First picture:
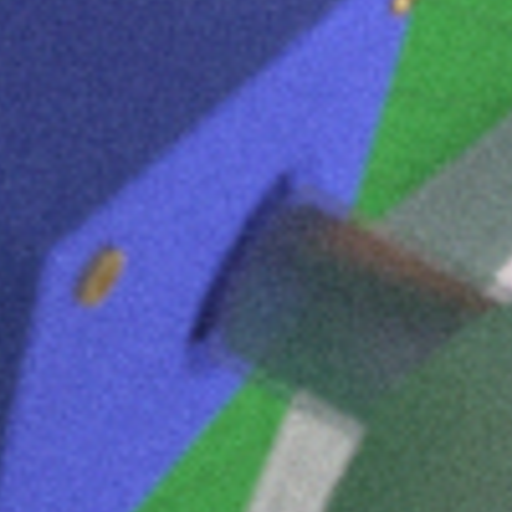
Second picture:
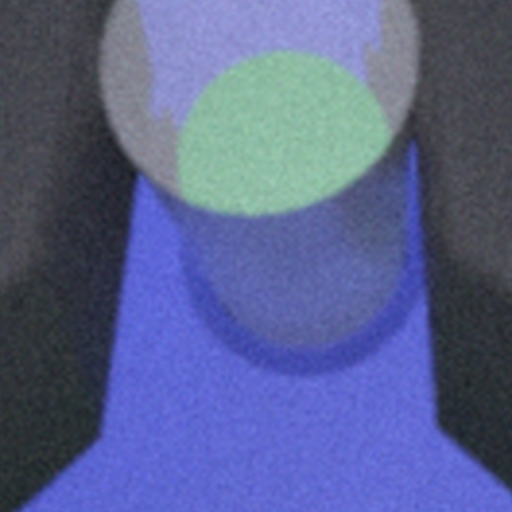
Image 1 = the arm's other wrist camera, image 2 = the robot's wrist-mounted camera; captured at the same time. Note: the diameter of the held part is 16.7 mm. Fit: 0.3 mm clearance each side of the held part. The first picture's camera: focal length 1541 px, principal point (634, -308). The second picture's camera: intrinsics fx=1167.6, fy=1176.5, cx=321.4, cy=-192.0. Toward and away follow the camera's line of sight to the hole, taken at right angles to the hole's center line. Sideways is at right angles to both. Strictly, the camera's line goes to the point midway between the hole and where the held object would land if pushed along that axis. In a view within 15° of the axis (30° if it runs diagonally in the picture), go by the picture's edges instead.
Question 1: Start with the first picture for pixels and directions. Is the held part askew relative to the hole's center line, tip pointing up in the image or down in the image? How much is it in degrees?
0°

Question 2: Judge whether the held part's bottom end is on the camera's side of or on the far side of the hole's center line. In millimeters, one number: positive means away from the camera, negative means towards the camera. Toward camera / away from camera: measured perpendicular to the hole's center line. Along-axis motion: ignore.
-0.2

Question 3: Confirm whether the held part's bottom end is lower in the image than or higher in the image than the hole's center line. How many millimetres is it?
0.2 mm lower

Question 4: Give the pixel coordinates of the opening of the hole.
(256, 264)

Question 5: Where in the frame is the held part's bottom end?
(256, 267)

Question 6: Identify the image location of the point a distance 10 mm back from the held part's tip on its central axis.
(351, 318)

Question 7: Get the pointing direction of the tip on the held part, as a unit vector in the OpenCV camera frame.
[-0.90, -0.38, 0.21]

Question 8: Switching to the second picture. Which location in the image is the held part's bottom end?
(305, 239)

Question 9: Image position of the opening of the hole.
(305, 236)

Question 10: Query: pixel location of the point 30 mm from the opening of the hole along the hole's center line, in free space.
(277, 125)

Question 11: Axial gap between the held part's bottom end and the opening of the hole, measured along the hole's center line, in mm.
0.2 mm

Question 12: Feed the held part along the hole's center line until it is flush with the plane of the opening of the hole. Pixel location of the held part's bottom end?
(305, 240)

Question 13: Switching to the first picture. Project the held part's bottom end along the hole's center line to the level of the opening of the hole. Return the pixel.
(254, 266)
